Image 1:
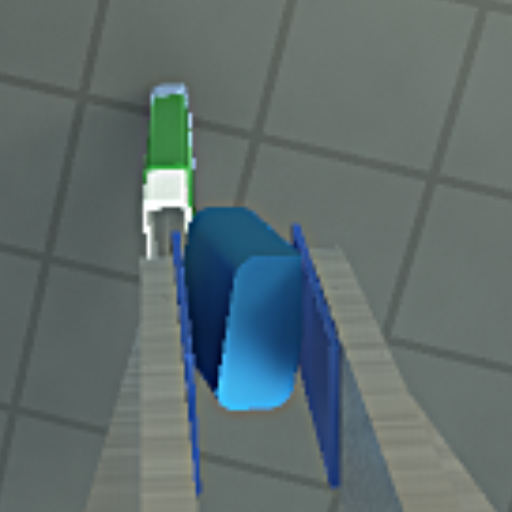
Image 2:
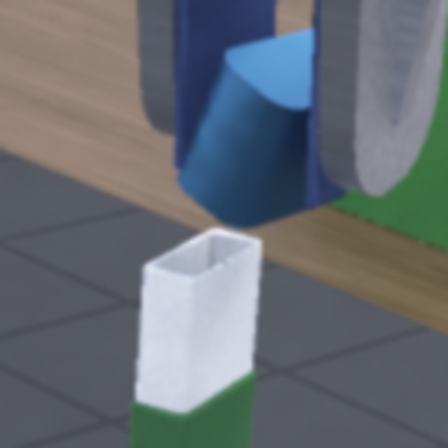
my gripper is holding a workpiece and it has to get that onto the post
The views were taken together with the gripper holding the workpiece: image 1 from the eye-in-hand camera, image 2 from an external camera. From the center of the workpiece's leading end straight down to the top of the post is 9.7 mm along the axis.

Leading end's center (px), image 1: [215, 276]
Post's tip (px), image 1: [169, 254]
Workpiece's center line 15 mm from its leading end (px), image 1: [259, 327]
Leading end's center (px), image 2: [262, 186]
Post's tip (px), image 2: [204, 254]
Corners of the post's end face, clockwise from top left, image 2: [140, 268], [214, 228], [264, 241], [193, 281]
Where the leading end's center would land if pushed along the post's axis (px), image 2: [256, 267]
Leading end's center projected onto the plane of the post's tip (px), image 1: [213, 251]
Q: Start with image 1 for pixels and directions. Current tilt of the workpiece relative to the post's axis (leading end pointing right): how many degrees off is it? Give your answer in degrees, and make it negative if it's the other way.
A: -21
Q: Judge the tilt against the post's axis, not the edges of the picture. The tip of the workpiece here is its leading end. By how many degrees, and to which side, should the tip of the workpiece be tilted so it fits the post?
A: 21° to the right
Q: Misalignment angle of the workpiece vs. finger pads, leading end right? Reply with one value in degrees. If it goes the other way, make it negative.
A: -18
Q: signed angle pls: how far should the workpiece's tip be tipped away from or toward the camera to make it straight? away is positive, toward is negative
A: +4°
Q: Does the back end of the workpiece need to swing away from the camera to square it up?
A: No
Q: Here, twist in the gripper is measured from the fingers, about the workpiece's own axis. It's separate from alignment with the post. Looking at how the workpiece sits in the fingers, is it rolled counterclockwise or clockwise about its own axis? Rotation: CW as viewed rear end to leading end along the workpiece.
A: Clockwise
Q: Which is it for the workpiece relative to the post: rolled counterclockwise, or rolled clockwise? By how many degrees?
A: Clockwise, 13°
